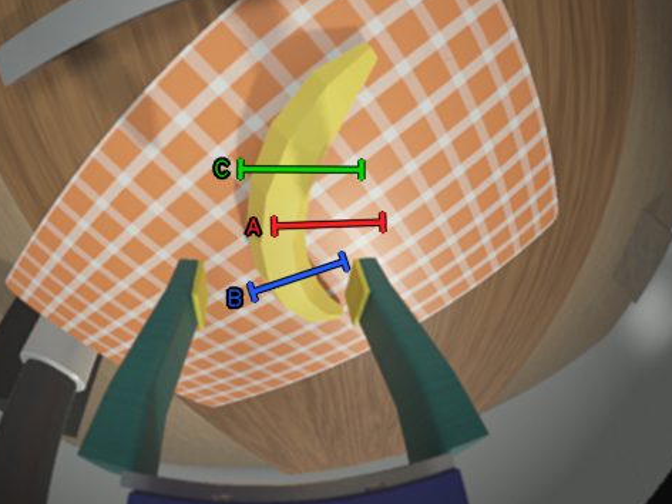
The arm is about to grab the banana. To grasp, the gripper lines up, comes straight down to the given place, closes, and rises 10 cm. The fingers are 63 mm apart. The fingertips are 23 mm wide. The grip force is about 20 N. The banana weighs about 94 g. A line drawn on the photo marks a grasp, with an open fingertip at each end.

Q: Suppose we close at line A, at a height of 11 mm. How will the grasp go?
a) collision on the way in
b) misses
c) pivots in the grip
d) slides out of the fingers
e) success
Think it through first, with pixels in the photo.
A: Open fingertips: (274, 226) and (382, 222)
Way in: a finger hits the banana at (275, 243).
Answer: a
